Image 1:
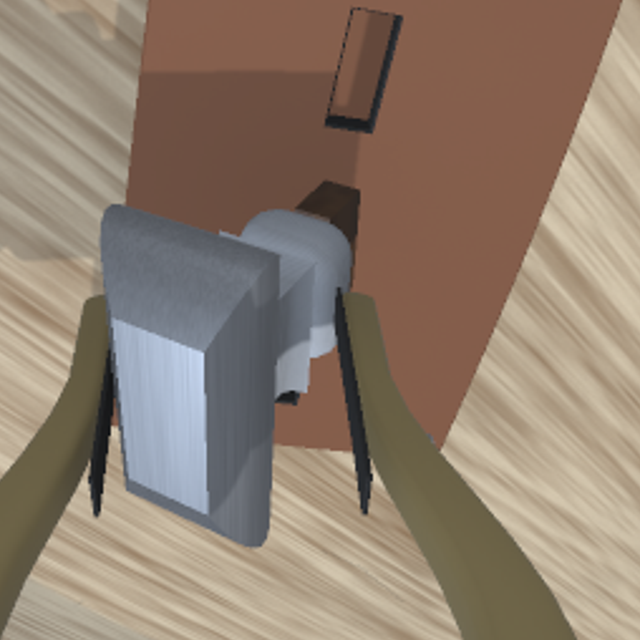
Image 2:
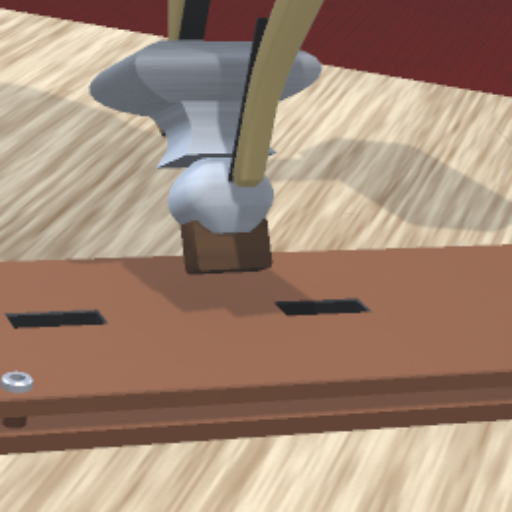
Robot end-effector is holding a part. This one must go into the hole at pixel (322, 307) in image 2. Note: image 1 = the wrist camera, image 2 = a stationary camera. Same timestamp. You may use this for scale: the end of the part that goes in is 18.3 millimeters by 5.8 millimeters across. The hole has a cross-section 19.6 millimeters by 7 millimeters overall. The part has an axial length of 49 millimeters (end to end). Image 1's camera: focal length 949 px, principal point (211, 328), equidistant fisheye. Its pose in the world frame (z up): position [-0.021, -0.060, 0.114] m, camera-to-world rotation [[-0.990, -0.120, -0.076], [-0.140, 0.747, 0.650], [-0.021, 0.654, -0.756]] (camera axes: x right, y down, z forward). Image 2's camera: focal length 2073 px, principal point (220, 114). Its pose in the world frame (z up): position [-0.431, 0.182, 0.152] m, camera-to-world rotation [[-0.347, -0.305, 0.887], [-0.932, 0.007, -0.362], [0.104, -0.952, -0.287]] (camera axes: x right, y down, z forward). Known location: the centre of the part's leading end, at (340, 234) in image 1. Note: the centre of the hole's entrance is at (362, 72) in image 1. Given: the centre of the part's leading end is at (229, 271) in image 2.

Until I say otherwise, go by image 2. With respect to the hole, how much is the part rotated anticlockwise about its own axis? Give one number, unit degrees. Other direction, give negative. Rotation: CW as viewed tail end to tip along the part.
10

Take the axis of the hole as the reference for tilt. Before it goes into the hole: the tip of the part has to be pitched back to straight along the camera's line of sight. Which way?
Away from the lens

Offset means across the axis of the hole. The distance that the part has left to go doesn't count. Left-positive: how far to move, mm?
-20.8 mm

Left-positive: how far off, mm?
20.8 mm

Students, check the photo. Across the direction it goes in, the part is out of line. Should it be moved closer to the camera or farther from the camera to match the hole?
Farther

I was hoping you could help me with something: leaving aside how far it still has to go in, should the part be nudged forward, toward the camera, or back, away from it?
back
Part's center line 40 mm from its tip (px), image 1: (202, 379)
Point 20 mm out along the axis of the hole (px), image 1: (380, 137)
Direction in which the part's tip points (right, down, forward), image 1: [0.53, -0.53, 0.67]
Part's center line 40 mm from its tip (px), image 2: (207, 88)
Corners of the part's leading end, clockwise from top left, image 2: (188, 275), (200, 270), (271, 267), (257, 271)
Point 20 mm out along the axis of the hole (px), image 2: (333, 221)
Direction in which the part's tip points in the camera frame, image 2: [0.12, 0.97, -0.20]
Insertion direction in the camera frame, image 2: [-0.10, 0.95, 0.29]
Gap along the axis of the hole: 9.6 mm
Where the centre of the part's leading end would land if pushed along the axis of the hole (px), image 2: (225, 312)
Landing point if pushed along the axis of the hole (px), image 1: (335, 200)
